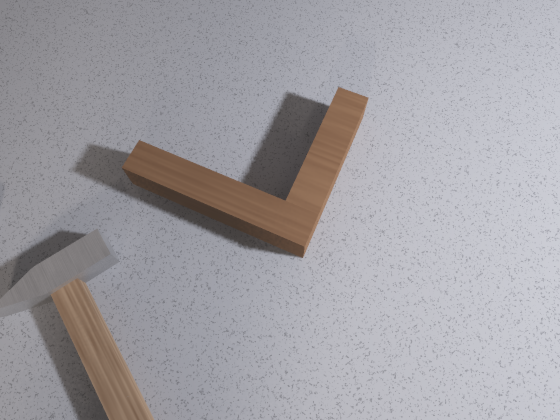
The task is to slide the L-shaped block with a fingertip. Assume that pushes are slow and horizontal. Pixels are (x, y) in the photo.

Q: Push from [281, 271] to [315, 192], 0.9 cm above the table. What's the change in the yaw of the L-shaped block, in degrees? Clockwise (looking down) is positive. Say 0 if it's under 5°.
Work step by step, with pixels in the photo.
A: In the photo, it goes mostly up.
The center of mass is at [265, 180].
The push's line passes right of the center of mass.
Pushing up, right of the center of mass, turns it counterclockwise.
Answer: -27
